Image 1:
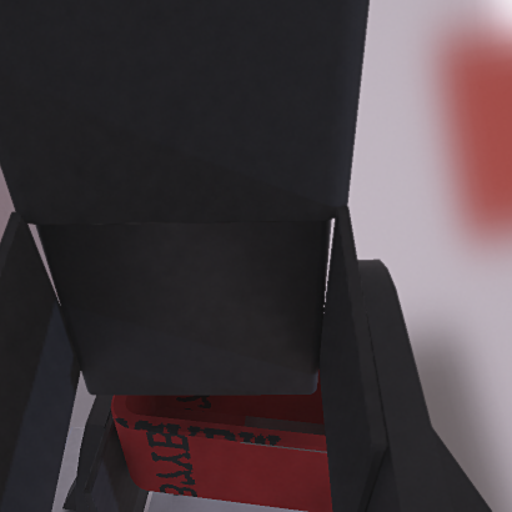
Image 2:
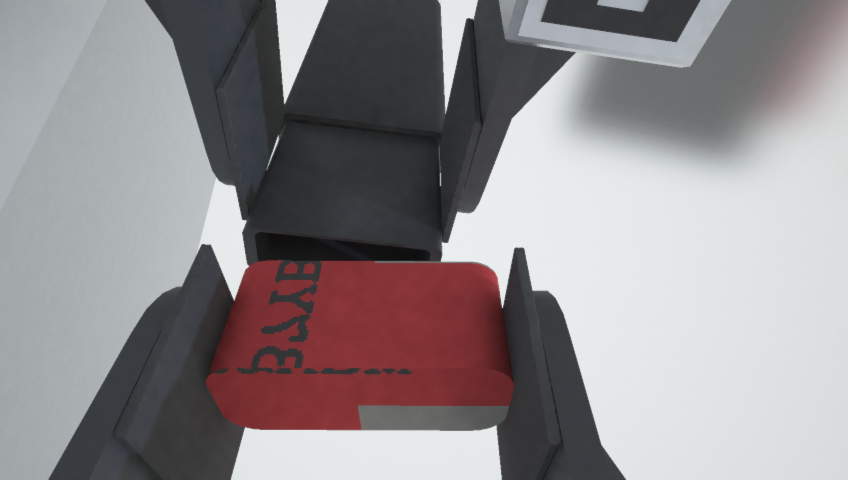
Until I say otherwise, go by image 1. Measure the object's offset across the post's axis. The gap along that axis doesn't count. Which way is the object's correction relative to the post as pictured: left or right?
Left
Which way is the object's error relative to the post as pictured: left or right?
Right
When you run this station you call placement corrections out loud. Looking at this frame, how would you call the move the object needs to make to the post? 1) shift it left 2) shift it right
1
